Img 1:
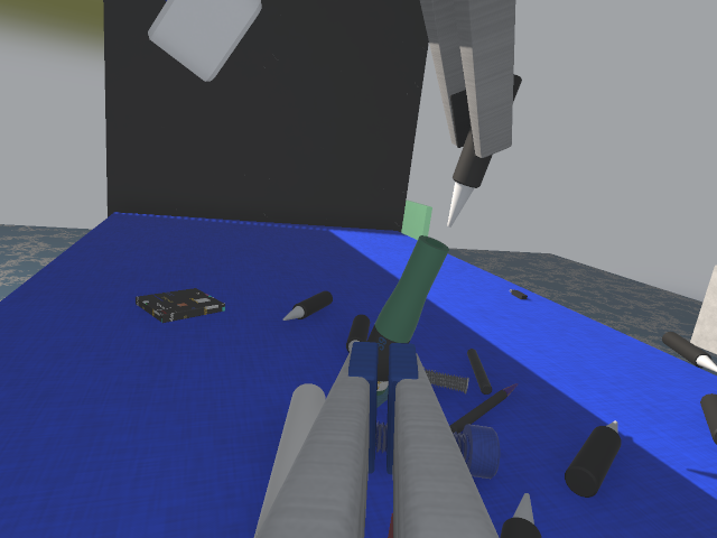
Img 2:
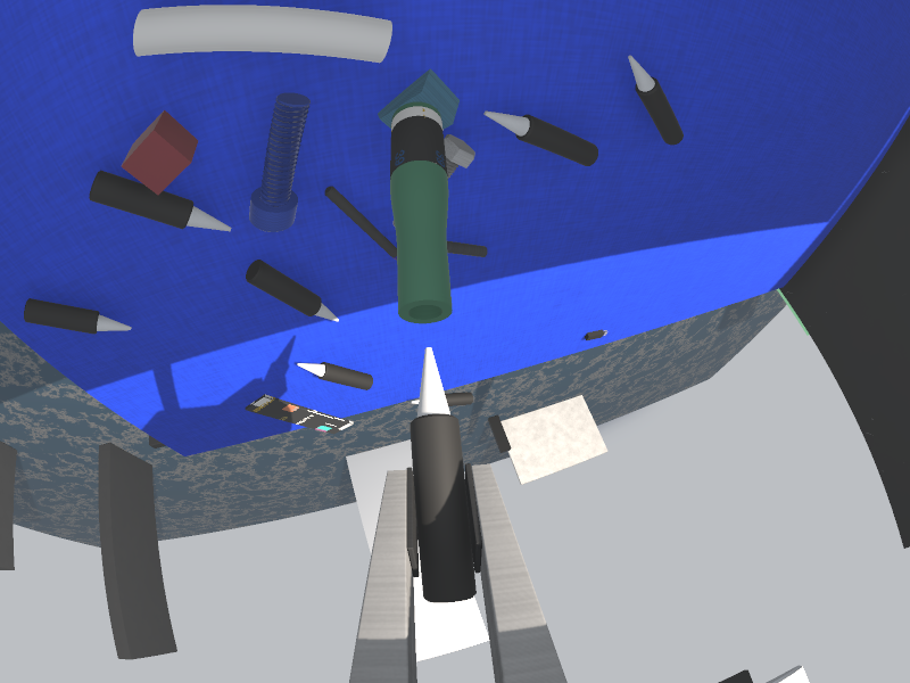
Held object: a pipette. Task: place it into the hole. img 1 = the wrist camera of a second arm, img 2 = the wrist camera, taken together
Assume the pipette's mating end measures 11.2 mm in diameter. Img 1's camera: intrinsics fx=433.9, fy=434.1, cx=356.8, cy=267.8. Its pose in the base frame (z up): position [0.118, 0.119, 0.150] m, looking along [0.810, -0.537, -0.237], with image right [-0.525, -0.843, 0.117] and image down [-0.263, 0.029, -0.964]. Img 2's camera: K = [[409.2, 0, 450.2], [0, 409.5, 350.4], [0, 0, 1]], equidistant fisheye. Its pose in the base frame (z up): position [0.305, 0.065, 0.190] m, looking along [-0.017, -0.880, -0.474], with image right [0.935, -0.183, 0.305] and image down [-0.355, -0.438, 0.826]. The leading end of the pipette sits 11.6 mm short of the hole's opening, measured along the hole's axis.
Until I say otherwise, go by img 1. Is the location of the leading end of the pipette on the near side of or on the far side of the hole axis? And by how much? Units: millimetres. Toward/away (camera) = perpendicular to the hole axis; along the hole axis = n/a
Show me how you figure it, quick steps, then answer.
Img 1: tip at (449, 226), hole at (434, 243)
Img 2: tip at (428, 348), hole at (425, 312)
Let g be the gap along the axis, d the offset away from img 1's camera, and s the offset to the right in img 1
s ≈ 3.5 mm
In img 1 it looks 11.9 mm out along the axis: 0.97 g + 0.25 d = 11.9
In img 2 it looks 0.4 mm across the axis (right is positive): 0.81 d - 0.59 s = 0.4
Solving: g = 11.5 mm, d = 3.0 mm
Answer: 3.0 mm to the far side

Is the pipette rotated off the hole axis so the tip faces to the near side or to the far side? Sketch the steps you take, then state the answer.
If it were straight, the pipette would be seen about 78° from end-on
It's seen about 76° from end-on
Its tail end leans 78 - 76 = 2° to the near side, so its tip points to the far side
Answer: Far side

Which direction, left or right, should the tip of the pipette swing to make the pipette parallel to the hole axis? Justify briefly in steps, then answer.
Tip at (449, 226)
30 mm back along its center line: (468, 175)
If it were straight, that would be at (473, 176)
The difference has a component of 4.5 px left
At about 1.88 px/mm, that's 4.5 / 1.88 = 2.4 mm
Its tail end leans asin(2.4 / 30) = 5° that way, so its tip points right
Answer: Left

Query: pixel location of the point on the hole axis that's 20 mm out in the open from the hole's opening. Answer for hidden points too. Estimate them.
(449, 211)

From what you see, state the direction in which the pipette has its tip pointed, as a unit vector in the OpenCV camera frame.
[-0.27, 0.88, 0.39]

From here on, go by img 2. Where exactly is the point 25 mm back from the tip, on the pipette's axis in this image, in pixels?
(434, 419)

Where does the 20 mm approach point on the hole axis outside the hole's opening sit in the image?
(428, 368)

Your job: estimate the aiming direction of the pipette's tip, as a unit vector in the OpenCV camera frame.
[-0.09, -0.90, 0.42]

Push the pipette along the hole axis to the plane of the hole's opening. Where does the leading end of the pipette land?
(426, 318)

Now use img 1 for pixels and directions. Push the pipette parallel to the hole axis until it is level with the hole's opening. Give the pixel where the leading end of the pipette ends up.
(440, 244)

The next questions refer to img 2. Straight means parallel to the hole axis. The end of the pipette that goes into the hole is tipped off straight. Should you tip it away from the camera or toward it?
toward

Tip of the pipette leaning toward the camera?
No
